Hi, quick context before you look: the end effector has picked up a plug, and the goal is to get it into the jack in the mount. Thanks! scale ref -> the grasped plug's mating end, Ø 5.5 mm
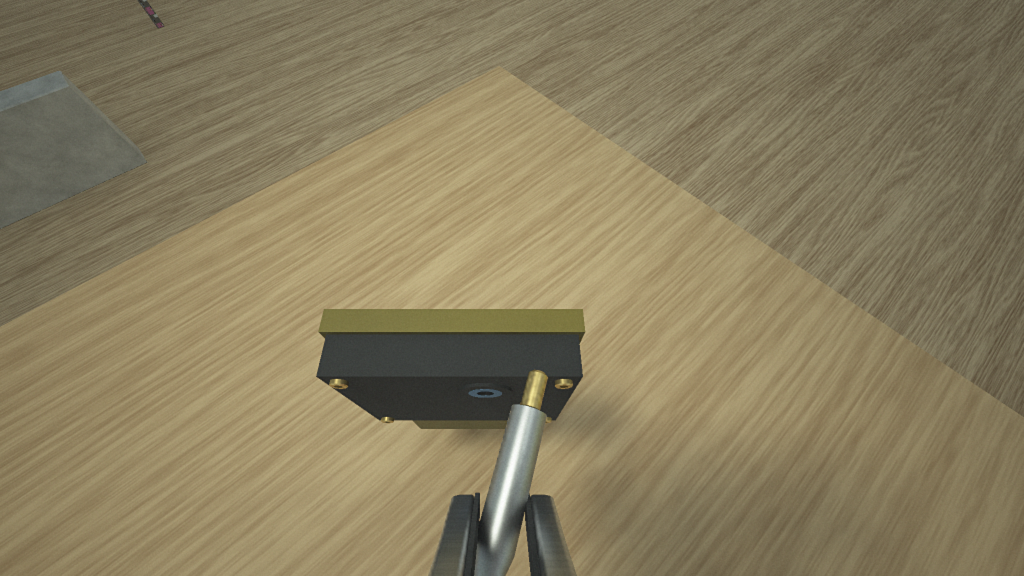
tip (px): (538, 372)
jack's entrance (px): (485, 393)
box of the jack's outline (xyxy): [476, 391, 493, 395]
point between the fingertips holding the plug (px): (502, 504)
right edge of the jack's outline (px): (493, 393)
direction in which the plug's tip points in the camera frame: [0.28, -0.84, 0.47]
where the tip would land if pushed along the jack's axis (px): (538, 365)
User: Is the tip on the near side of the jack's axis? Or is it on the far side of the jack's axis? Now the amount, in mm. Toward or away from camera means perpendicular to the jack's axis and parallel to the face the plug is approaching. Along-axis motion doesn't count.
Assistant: 31.6 mm to the near side
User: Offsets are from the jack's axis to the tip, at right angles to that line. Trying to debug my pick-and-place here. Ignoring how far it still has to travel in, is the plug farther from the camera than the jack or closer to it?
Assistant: Closer
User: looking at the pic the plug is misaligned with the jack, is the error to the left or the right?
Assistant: to the right
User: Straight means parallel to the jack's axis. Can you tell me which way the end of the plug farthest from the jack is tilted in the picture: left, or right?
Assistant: Left
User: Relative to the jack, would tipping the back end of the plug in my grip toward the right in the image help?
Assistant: Yes
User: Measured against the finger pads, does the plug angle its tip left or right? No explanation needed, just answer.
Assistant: right
